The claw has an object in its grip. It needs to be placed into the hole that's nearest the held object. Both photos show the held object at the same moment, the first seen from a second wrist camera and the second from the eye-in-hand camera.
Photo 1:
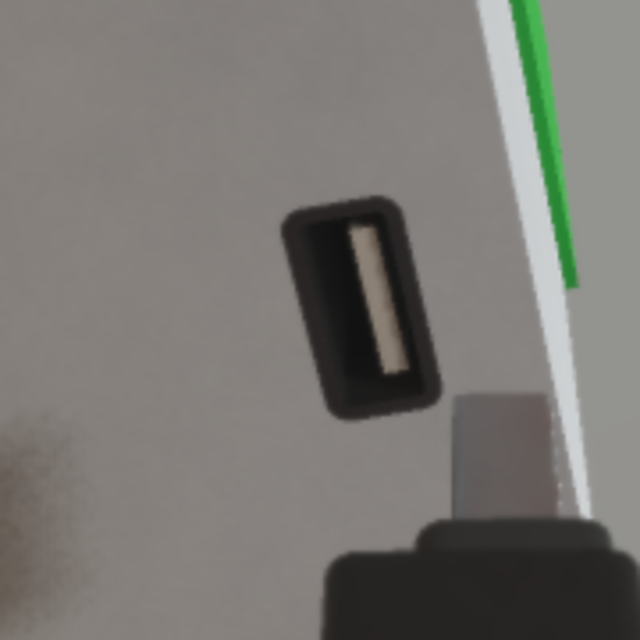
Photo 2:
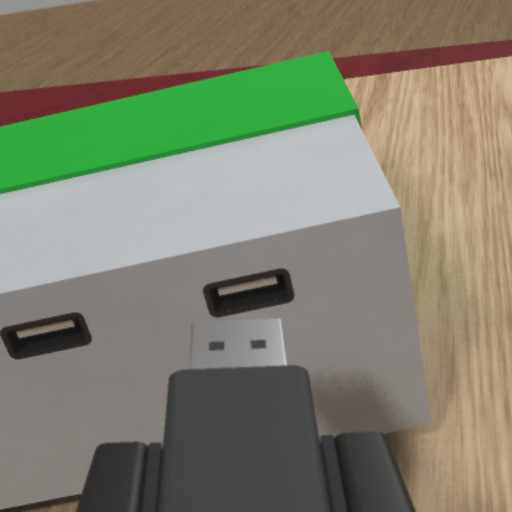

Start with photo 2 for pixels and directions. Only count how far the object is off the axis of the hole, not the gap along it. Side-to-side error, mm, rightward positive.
-2.2 mm
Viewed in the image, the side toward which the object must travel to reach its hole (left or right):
Right
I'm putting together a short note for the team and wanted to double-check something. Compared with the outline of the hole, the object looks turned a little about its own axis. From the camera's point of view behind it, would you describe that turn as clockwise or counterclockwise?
Clockwise
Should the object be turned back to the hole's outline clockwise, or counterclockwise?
counterclockwise
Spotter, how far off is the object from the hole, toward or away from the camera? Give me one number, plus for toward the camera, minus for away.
+6.8 mm
